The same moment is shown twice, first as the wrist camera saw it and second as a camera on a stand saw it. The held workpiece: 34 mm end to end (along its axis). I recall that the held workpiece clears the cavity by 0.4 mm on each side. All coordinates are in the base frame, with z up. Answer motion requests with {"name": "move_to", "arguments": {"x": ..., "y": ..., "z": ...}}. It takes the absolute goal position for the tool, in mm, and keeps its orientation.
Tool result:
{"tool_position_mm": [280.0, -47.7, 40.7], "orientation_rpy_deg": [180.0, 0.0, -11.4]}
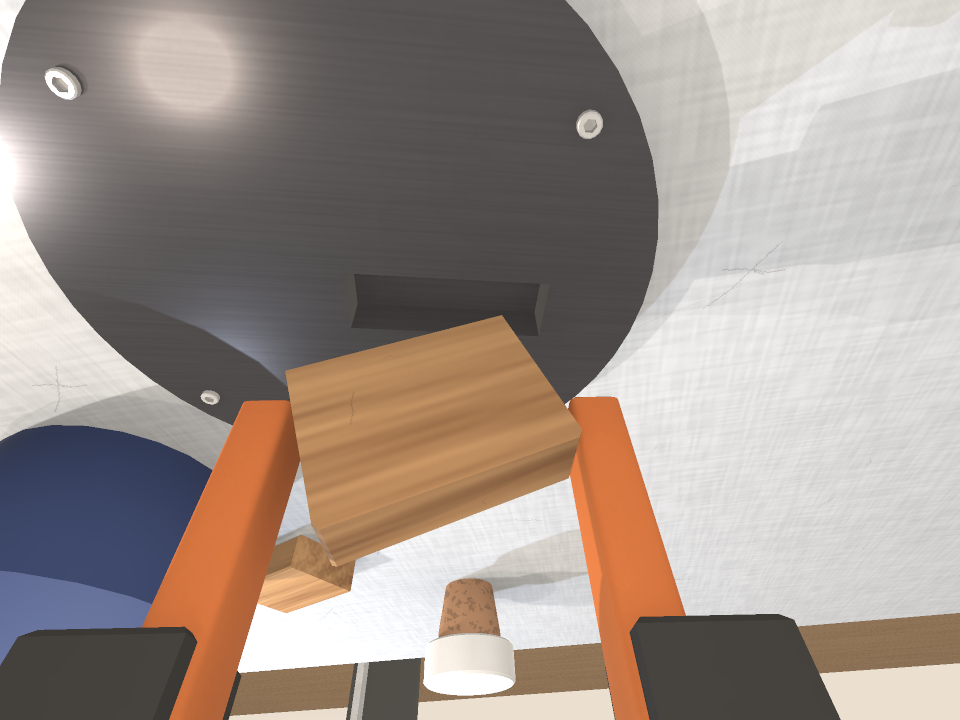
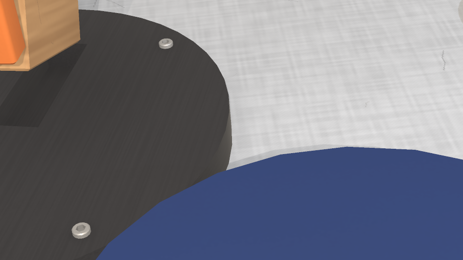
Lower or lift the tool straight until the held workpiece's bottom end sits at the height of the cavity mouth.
{"name": "move_to", "arguments": {"x": 280.0, "y": -47.7, "z": 25.5}}
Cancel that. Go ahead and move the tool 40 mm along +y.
{"name": "move_to", "arguments": {"x": 280.0, "y": -7.7, "z": 40.7}}
